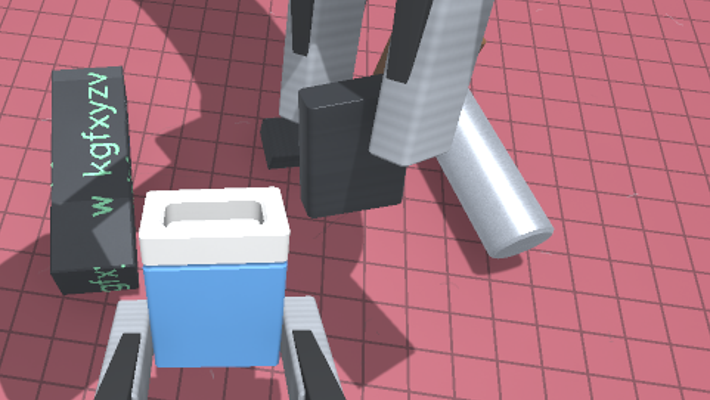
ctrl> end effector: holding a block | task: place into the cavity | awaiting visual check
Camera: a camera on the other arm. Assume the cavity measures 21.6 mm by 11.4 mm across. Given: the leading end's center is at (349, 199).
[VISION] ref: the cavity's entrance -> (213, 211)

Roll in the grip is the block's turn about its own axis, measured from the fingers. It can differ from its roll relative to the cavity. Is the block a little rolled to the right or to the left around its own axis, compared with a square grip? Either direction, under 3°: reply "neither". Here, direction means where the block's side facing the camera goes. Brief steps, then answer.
Across its leading end, its midline runs from (303, 207) to (395, 191)
Square in the fingers, that would run from (315, 218) to (382, 180)
So it's rolled about 29° to the left
=> Left
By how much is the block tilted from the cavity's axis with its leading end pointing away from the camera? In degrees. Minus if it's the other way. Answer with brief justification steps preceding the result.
Leading end at (349, 199)
20 mm back along its center line: (354, 111)
If it were straight, that would be at (364, 106)
The difference has a component of 3.6 px nearer to the camera
At about 1.88 px/mm, that's 3.6 / 1.88 = 1.9 mm
Its back end leans asin(1.9 / 20) = 5° that way, so its leading end points further from the camera
=> +5
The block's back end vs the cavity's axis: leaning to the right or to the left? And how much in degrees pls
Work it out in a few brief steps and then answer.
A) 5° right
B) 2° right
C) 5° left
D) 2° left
Leading end at (349, 199)
20 mm back along its center line: (354, 111)
If it were straight, that would be at (364, 106)
The difference has a component of 10.4 px to the left
At about 5.46 px/mm, that's 10.4 / 5.46 = 1.9 mm
Its back end leans asin(1.9 / 20) = 5° that way, so its leading end points to the right
=> C
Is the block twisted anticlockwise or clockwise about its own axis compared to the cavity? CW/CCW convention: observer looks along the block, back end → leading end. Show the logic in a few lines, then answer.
Across its leading end, its midline runs from (303, 207) to (395, 191)
Matched to the cavity, that would run from (303, 204) to (397, 193)
So it's rolled about 5° anticlockwise
=> Anticlockwise
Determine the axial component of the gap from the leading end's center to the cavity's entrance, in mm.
1.5 mm
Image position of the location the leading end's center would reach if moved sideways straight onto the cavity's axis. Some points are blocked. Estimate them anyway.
(213, 205)
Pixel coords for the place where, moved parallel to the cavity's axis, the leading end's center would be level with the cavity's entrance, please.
(348, 205)
